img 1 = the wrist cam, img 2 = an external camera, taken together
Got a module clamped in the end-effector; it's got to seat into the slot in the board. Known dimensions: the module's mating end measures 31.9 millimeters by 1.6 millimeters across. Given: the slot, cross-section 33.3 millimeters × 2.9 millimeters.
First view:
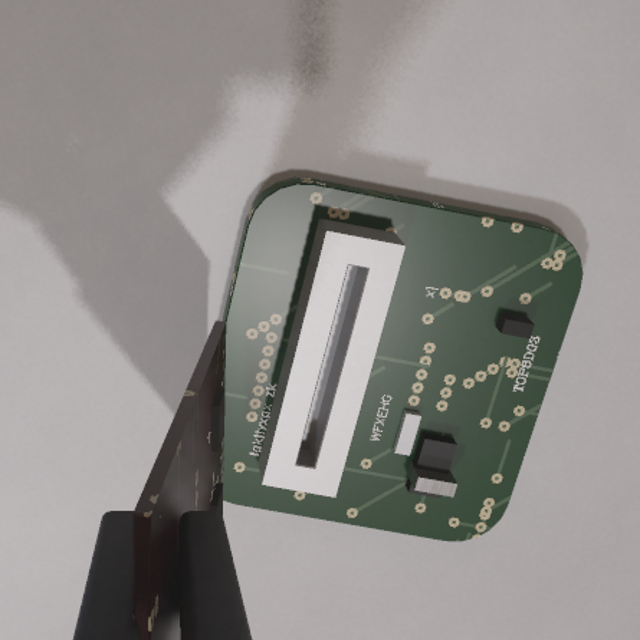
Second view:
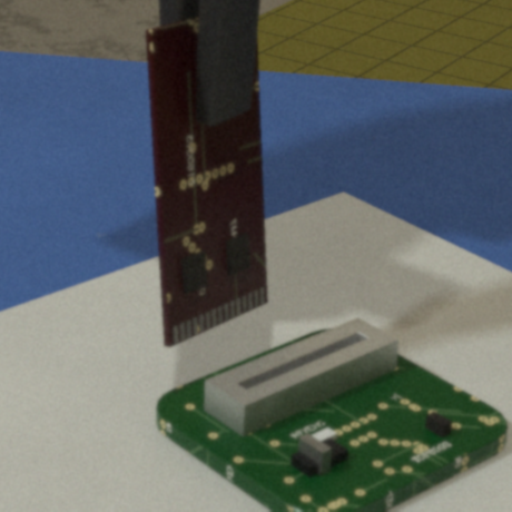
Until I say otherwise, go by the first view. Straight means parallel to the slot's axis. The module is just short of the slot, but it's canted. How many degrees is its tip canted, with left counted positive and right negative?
-7.8°

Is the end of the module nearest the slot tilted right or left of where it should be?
right

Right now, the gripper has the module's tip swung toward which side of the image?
Right

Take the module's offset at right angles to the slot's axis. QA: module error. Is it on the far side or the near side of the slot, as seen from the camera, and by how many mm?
Far side, 2.3 mm

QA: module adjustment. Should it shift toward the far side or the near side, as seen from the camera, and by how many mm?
Near side, 2.3 mm

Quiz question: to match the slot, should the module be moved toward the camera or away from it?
Toward it

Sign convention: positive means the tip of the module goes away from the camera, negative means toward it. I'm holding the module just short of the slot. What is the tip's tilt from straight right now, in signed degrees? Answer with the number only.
7.4

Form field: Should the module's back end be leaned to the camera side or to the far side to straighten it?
The back end should be leaned 7.4° to the far side.

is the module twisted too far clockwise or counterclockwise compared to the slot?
counterclockwise

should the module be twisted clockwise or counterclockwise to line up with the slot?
clockwise

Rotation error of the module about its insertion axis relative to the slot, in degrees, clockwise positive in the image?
-11.2

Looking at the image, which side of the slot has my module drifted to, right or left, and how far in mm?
Left, 18.2 mm

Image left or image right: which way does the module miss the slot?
Image left

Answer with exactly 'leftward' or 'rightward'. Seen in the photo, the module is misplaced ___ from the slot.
leftward
